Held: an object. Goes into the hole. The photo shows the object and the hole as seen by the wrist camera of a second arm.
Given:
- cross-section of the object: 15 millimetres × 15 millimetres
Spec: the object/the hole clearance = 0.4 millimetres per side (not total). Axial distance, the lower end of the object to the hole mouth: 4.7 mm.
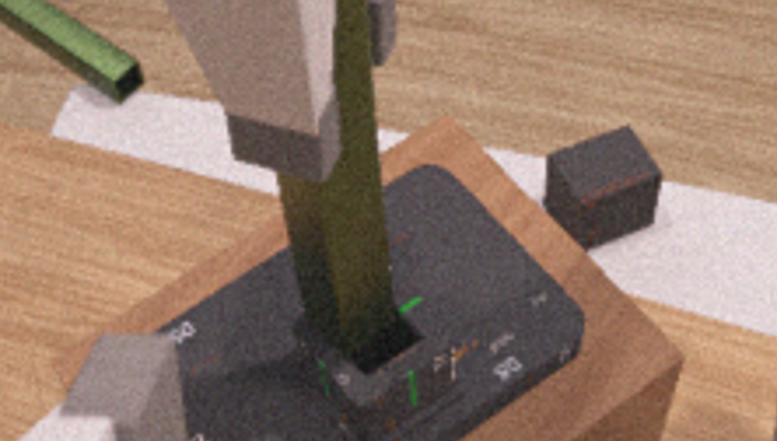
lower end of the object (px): (350, 317)
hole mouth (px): (372, 332)
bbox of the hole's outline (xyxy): [324, 290, 421, 375]
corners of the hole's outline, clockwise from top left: (324, 327), (380, 290), (421, 337), (364, 375)
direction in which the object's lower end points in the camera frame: [-0.05, 0.46, 0.89]
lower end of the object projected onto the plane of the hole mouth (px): (352, 328)
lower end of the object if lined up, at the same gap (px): (371, 321)
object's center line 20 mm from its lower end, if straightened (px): (342, 269)
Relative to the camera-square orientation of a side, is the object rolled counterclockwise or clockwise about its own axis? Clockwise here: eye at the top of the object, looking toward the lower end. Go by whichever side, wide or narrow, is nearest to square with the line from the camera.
counterclockwise
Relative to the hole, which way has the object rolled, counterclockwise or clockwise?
counterclockwise
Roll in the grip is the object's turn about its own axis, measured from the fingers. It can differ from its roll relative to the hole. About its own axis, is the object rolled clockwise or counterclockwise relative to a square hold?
clockwise
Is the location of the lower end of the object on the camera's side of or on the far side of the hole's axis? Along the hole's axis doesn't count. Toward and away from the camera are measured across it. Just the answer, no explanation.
far side
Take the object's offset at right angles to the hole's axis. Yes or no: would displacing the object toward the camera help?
Yes
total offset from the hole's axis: 5 mm
